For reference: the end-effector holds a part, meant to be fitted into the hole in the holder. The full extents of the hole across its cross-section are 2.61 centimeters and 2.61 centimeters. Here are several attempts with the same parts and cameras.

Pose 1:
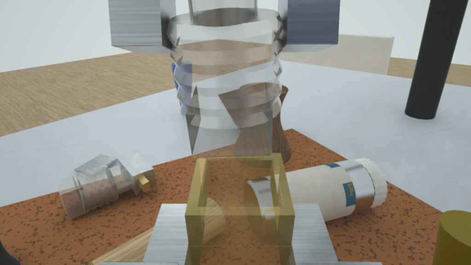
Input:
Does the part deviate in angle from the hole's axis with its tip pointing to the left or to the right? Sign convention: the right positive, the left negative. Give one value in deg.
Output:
2.5
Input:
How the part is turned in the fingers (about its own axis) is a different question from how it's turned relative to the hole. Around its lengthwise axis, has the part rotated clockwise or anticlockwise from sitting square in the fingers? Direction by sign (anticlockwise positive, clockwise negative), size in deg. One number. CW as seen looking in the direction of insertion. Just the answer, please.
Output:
0.0
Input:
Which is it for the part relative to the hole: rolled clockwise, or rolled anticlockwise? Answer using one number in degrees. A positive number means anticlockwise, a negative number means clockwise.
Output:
0.0
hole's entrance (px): (239,179)
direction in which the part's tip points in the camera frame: [0.05, 0.87, 0.50]

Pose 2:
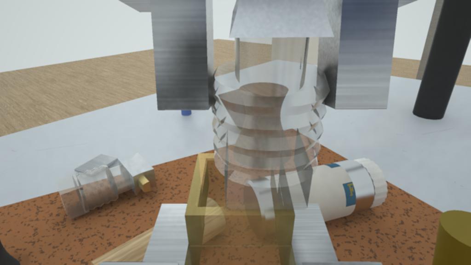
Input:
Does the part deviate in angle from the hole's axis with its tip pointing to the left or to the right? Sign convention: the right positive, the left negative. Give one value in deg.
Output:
0.0
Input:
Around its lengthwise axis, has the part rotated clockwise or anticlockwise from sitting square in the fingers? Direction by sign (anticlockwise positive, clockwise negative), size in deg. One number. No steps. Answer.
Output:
0.0
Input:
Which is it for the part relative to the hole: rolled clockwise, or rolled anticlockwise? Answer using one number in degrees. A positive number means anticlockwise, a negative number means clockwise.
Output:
0.0
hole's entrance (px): (239,179)
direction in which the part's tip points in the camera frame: [0.01, 0.87, 0.49]

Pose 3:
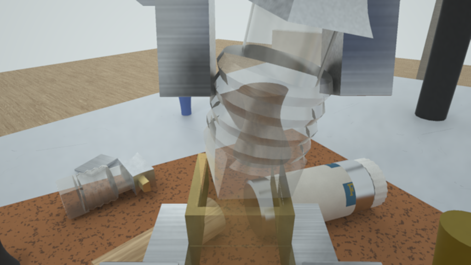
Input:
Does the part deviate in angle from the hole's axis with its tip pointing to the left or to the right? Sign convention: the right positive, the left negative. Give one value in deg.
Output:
-12.6
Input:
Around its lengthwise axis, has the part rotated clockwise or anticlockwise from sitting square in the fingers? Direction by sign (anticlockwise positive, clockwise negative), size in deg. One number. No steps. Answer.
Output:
14.9
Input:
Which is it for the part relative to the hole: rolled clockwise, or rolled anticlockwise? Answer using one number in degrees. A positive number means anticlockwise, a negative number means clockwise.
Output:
14.9
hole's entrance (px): (239,179)
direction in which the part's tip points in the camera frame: [-0.21, 0.85, 0.48]

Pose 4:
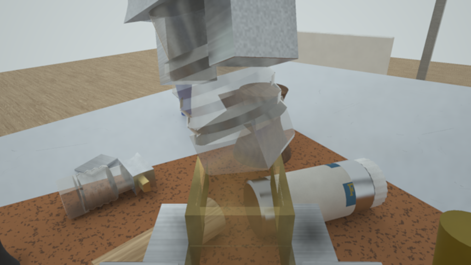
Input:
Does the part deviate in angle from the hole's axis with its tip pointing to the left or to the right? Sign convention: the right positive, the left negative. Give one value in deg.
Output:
21.0
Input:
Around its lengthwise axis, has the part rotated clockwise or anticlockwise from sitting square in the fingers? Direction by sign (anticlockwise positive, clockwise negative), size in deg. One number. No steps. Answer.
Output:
25.7
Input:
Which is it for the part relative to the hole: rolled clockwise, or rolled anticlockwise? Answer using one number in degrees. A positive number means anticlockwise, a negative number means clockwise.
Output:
-28.1
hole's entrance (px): (239,179)
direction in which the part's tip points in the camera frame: [0.36, 0.90, 0.25]

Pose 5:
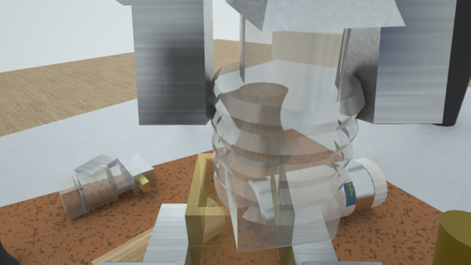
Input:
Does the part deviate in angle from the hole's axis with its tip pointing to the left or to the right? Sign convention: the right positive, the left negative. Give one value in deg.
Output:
0.0
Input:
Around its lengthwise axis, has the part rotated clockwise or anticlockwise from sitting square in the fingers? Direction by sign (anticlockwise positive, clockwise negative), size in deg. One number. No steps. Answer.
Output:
9.1
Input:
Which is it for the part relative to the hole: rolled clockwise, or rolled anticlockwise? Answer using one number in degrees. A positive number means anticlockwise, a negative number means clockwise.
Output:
9.1
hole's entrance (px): (239,179)
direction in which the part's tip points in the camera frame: [0.01, 0.87, 0.49]

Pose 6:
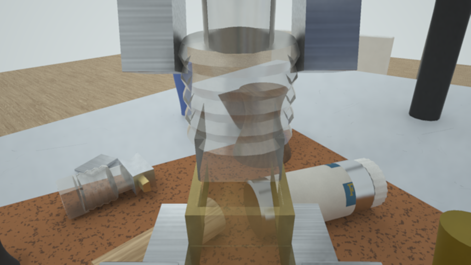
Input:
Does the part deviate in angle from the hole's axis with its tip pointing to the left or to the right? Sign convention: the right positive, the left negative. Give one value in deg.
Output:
0.0
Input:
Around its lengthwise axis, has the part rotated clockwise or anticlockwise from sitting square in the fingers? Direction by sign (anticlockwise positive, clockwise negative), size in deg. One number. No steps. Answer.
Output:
0.0
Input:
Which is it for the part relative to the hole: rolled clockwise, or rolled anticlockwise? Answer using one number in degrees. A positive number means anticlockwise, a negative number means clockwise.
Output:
0.0
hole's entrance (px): (239,179)
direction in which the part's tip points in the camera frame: [0.01, 0.87, 0.49]

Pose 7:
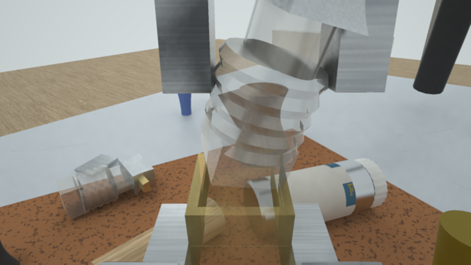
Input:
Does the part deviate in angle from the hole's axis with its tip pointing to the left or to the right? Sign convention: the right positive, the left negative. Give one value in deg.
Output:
-16.4
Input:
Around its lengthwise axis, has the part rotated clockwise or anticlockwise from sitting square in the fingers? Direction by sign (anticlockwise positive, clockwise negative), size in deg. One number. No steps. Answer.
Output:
14.2
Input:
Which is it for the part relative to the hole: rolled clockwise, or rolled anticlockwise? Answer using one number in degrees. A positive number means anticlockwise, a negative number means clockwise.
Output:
14.1
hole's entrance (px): (239,179)
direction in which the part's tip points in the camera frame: [-0.27, 0.84, 0.47]

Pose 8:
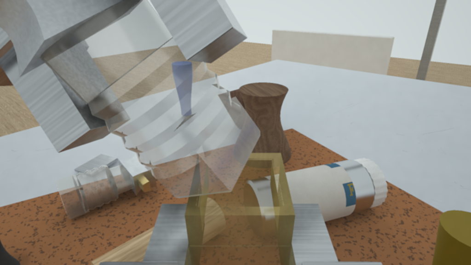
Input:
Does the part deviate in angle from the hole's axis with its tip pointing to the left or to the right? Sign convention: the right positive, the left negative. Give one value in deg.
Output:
33.6
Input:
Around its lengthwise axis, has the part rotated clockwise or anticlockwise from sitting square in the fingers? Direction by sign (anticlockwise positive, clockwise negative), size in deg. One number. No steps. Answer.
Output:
-27.0
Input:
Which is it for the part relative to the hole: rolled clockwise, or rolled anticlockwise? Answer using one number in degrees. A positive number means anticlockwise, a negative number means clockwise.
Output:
-27.0
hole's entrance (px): (239,179)
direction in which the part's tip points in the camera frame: [0.56, 0.74, 0.38]
